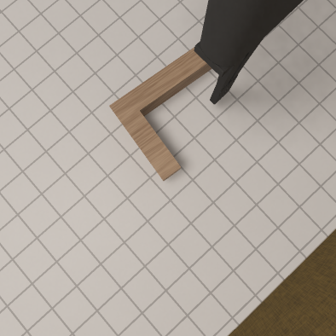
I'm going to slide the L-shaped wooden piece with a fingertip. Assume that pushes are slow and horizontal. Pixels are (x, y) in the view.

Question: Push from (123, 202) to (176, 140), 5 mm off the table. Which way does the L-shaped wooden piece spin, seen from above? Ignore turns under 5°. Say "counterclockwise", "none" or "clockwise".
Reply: counterclockwise
